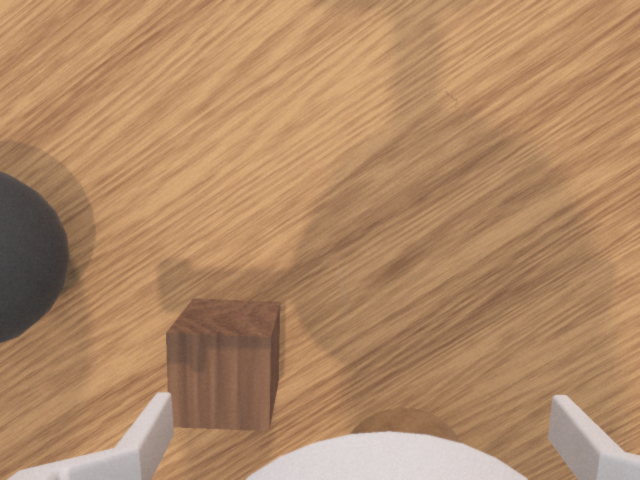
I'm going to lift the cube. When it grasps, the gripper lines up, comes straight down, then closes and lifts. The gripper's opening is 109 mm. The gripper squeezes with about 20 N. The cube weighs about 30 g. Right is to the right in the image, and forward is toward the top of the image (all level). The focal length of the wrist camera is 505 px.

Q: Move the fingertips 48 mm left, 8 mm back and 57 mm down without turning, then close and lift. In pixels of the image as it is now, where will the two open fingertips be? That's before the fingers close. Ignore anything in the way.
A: (97, 354) and (367, 356)

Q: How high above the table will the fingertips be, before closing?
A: 13 mm

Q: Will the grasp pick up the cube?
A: Yes.
